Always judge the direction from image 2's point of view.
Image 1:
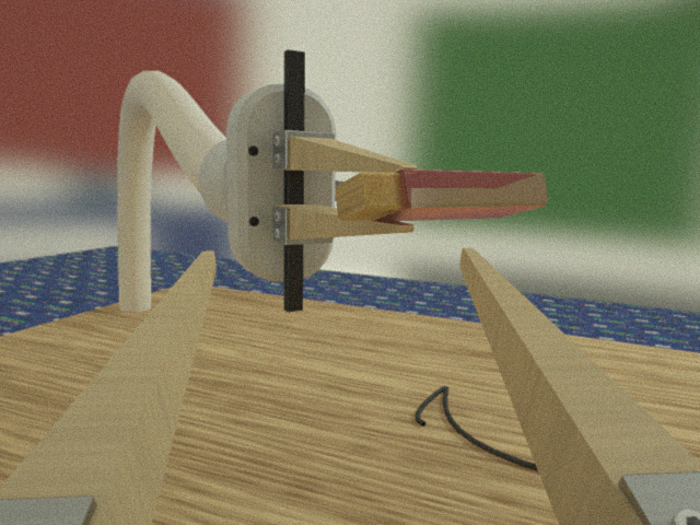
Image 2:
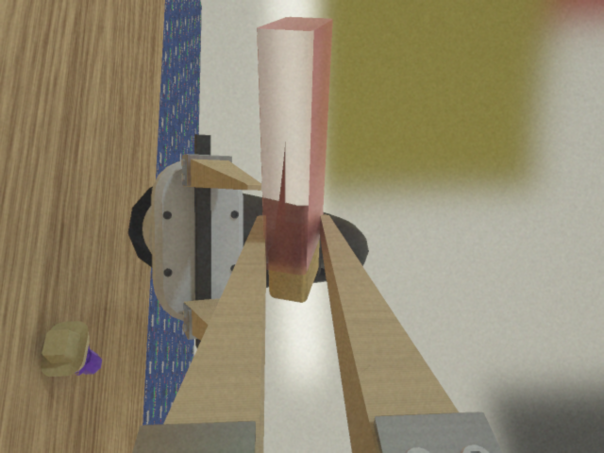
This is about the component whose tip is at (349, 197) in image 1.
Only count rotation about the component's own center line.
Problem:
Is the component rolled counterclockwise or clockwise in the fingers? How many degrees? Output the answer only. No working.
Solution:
Clockwise, 16.9°

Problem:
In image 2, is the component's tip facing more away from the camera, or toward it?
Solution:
Away

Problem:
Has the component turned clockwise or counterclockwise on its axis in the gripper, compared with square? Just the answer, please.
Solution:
Clockwise
